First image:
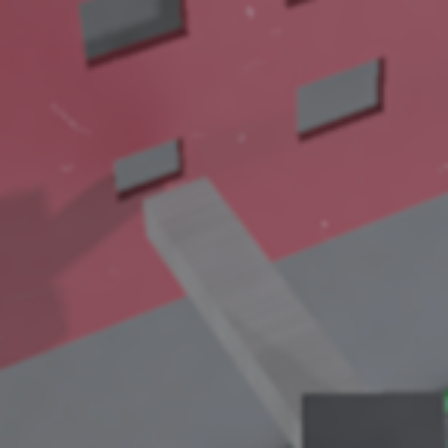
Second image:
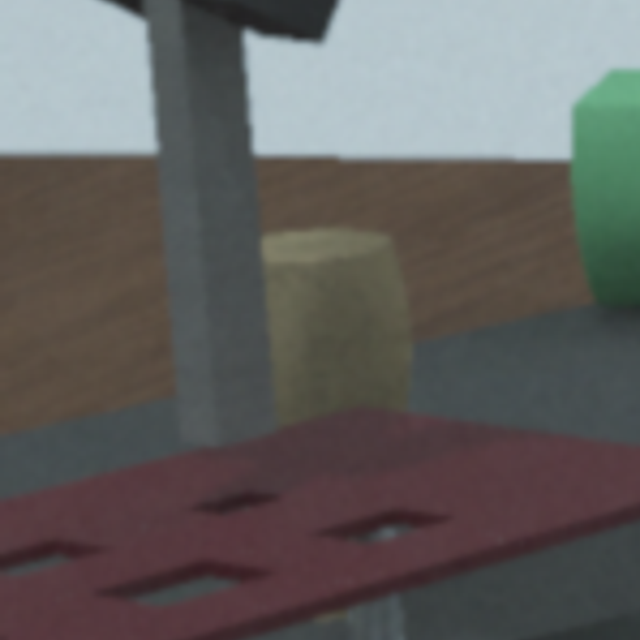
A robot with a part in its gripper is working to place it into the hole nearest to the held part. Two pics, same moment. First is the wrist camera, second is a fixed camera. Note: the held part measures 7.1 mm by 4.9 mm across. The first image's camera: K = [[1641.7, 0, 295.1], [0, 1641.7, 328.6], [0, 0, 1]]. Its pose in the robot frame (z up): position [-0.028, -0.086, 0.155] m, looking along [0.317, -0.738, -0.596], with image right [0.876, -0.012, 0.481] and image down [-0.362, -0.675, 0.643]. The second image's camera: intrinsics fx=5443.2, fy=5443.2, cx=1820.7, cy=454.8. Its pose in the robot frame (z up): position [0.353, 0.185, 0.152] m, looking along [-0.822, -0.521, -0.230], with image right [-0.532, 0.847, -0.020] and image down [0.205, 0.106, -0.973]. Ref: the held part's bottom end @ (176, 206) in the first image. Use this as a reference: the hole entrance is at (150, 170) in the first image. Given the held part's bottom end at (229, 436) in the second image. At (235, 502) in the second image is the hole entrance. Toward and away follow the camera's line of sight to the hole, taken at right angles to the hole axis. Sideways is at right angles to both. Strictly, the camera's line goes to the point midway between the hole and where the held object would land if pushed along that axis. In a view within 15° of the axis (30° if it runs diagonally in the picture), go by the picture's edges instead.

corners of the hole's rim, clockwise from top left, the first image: (113, 162), (182, 137), (185, 177), (118, 202)
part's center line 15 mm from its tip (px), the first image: (243, 299)
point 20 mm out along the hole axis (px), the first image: (239, 291)
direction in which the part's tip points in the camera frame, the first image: [-0.48, -0.64, 0.60]
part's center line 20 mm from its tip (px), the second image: (211, 222)
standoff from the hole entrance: 0.006 m
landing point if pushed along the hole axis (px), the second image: (235, 502)
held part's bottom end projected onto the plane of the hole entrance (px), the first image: (150, 170)
